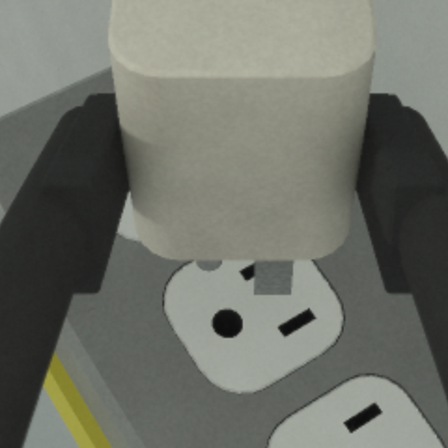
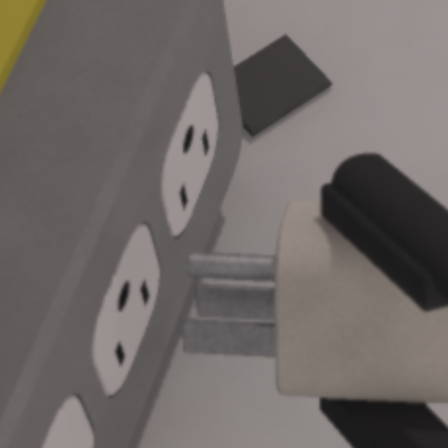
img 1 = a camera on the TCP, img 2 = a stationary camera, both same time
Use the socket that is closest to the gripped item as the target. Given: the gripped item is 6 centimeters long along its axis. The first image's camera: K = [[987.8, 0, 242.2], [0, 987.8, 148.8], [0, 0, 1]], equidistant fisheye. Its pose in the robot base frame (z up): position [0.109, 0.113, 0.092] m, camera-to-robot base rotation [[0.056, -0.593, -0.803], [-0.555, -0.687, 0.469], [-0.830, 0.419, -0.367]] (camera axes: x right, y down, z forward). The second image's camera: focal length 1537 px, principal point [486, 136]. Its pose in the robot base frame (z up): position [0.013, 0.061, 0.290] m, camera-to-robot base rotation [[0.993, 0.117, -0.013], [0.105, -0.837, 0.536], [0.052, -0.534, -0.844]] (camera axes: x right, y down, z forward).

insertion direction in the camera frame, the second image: [-0.97, -0.22, 0.08]
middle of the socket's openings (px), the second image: [128, 310]
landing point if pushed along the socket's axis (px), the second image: [140, 281]
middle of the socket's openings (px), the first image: [254, 308]
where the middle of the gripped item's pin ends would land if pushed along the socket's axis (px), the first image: [236, 281]
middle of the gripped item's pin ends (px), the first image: [242, 261]
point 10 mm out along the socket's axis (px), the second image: [181, 323]

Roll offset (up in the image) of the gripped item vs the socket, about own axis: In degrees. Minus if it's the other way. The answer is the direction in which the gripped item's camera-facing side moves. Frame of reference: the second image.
+34

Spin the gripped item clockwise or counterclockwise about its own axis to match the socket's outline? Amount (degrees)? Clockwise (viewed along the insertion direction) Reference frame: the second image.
counterclockwise, 34°

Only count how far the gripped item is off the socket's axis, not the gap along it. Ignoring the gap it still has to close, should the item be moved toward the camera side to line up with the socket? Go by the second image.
Yes

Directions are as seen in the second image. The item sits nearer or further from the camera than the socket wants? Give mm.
Further, 2.4 mm.
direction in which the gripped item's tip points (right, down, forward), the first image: [0.00, 0.63, 0.78]
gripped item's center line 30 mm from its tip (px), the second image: [354, 301]
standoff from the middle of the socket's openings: 9.2 mm
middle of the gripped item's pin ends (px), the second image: [188, 293]
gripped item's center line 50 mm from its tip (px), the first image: [242, 62]

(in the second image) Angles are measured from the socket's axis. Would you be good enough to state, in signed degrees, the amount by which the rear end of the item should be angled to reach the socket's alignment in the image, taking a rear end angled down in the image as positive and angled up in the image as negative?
+11°

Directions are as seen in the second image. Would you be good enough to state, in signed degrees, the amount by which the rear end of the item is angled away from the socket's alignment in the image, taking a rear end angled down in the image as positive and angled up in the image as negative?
-11°

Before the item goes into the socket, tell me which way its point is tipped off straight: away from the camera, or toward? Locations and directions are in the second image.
Toward

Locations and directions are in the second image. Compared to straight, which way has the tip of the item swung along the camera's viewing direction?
Toward the camera

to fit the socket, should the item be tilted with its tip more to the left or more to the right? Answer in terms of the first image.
left

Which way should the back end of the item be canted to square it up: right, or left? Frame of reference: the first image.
It should be canted right.
